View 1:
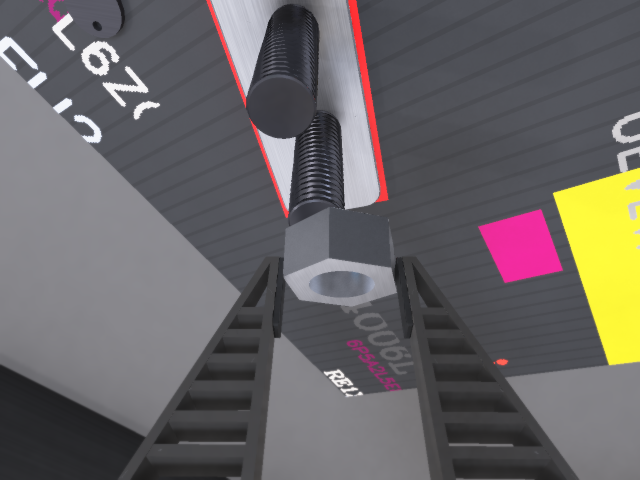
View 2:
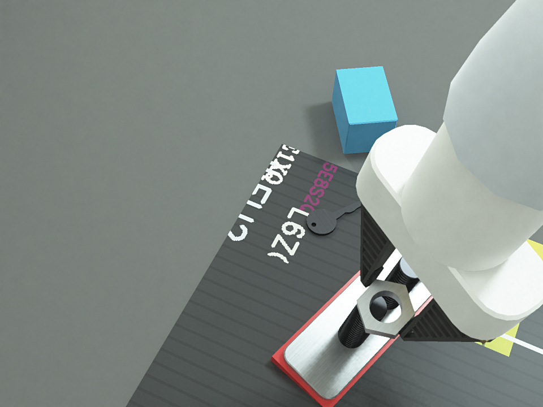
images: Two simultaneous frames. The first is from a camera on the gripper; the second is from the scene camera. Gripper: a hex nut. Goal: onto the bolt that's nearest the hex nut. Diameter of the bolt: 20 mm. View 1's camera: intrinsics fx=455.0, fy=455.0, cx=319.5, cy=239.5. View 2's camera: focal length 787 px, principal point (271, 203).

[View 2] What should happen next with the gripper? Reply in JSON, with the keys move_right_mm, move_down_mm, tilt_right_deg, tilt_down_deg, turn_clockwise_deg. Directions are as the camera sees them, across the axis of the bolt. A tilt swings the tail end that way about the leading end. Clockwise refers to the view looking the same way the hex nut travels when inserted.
{"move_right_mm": -5.2, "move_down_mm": -6.4, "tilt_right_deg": 15, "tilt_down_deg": -9, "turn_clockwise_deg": 0}
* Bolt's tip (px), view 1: (316, 222)
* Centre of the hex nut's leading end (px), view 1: (341, 237)
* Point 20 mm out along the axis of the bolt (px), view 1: (315, 265)
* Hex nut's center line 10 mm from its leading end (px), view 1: (341, 264)
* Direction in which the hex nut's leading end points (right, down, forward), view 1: [0.02, -0.87, 0.49]
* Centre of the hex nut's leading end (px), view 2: (385, 311)
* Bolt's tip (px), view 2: (373, 306)
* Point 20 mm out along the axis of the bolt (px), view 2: (381, 295)
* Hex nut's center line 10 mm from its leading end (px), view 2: (385, 308)
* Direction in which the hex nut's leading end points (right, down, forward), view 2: [0.11, 0.31, 0.94]
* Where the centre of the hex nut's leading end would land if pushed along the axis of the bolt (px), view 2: (381, 315)
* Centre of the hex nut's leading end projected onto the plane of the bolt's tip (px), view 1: (340, 221)
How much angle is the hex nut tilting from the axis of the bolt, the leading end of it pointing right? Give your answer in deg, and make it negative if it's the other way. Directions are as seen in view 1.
+1
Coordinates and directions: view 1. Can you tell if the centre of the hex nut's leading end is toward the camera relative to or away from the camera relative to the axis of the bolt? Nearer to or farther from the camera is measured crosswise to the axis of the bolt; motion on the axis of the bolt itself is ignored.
Toward
